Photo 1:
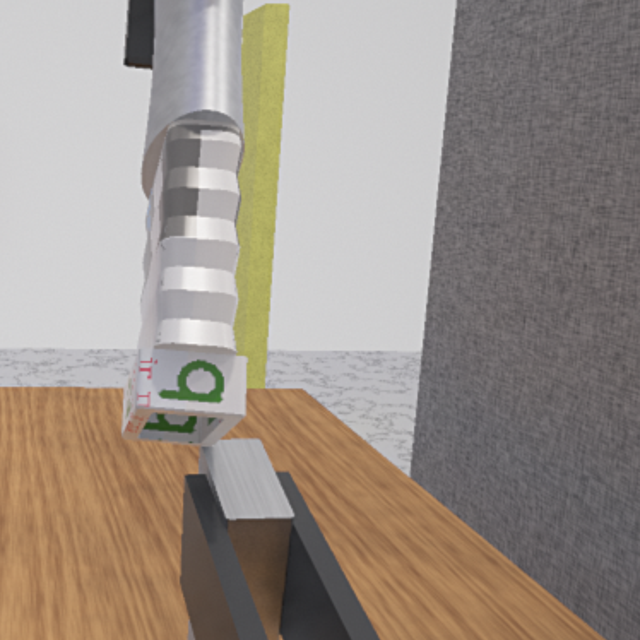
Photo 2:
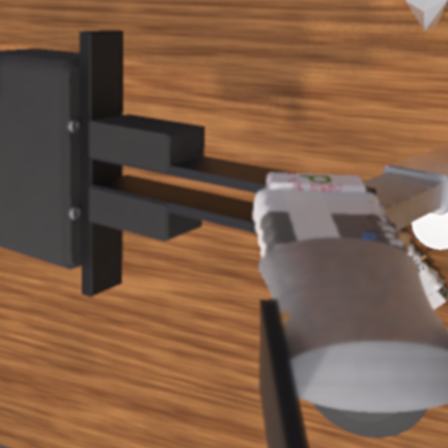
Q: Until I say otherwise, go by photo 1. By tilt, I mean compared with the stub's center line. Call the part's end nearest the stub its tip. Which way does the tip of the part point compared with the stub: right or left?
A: Right
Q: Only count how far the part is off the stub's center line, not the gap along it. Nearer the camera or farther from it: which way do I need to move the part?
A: Farther from it.
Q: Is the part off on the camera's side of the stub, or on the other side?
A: the camera's side
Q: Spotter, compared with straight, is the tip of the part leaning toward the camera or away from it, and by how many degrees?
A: Toward the camera, 41°
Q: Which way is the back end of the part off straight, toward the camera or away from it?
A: Away from the camera, by 41°.
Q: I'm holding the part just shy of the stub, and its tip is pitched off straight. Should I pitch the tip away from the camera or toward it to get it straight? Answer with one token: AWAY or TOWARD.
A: AWAY
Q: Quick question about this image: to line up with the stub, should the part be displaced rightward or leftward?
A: It should be displaced rightward.
